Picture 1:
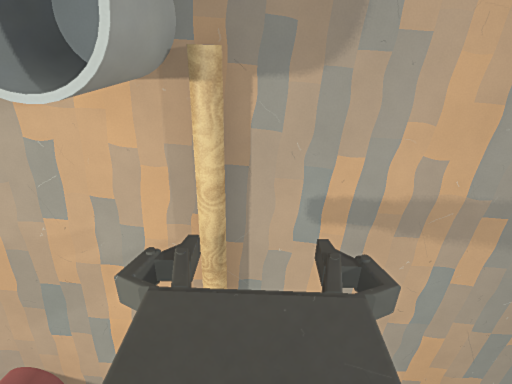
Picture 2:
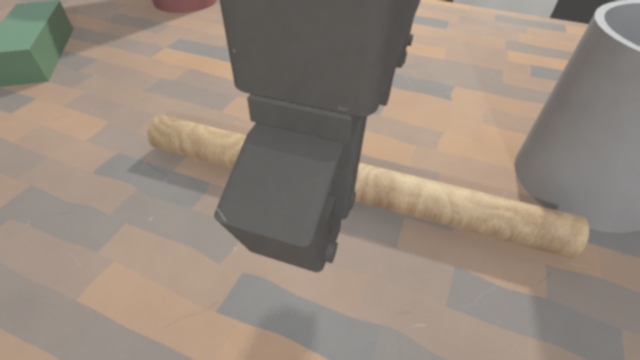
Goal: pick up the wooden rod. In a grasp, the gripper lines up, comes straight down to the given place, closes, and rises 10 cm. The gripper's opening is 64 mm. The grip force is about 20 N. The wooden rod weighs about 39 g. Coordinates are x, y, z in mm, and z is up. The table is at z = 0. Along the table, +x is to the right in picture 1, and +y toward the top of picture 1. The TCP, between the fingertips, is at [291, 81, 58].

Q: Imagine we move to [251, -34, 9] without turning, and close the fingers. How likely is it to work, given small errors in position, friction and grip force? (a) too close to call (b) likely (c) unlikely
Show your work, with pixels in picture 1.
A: Open fingertips: [175, 319] and [249, 322]
Their height above the table: 9 mm
Way in: clear.
The fingers overlap it by 10 mm from their tips.
Width at the pads: 18 mm
Once gripped, the pads press on it head-on.
Weight: about 39 g
Center of mass: [212, 215], 106 mm horizontally from the middle of where it's gripped
The pads can hold that.
Answer: b

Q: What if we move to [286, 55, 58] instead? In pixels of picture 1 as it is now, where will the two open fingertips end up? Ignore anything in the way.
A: [194, 280] and [302, 284]
